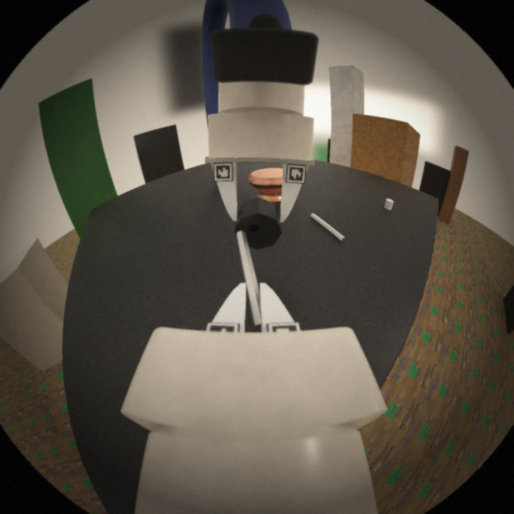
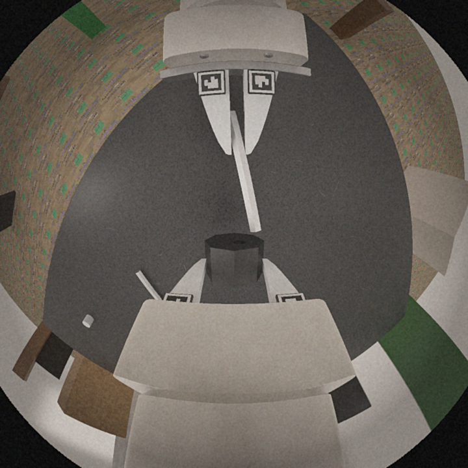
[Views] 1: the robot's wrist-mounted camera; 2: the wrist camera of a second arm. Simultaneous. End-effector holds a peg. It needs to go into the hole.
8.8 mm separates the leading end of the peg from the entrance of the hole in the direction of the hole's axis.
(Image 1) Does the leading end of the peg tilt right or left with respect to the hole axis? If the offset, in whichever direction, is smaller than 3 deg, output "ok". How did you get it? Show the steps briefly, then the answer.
Leading end at [240, 234]
50 mm back along its center line: [250, 280]
If it were straight, that would be at [235, 281]
The difference has a component of 15.1 px right
At about 1.44 px/mm, that's 15.1 / 1.44 = 10.5 mm
Its rear end leans asin(10.5 / 50) = 12° that way, so its leading end points left
Answer: left
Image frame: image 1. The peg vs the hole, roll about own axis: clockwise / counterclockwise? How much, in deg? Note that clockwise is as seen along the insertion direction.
Unclear from this view: probably between 1 deg clockwise and 32 deg counterclockwise. A closer look or another angle would help.
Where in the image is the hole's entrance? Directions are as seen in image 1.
[254, 228]
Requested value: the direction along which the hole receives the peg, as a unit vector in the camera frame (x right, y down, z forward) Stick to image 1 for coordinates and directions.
[0.02, -0.73, 0.68]
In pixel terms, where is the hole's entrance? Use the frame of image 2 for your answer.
[239, 242]
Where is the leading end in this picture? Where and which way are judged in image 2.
[255, 230]
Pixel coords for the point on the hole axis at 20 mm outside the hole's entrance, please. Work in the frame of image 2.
[239, 214]
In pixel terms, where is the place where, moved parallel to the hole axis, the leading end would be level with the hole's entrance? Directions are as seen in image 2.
[255, 242]
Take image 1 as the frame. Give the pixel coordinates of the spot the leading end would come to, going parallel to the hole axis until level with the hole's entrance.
[241, 228]
